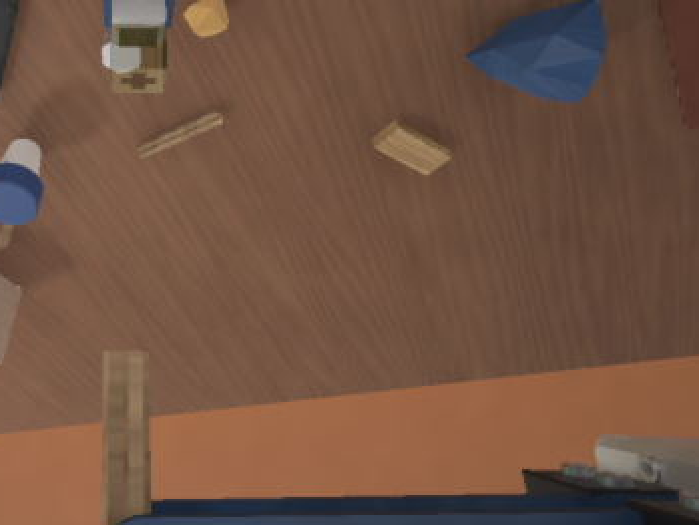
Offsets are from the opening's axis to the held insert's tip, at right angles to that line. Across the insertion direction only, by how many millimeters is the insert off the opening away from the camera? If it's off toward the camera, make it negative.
-10.5 mm
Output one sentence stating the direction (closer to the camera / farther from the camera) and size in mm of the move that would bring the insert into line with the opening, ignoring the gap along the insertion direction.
Move it 10.5 mm farther from the camera.
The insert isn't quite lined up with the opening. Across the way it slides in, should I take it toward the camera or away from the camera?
away
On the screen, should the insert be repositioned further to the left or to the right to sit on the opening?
It should be repositioned further to the right.
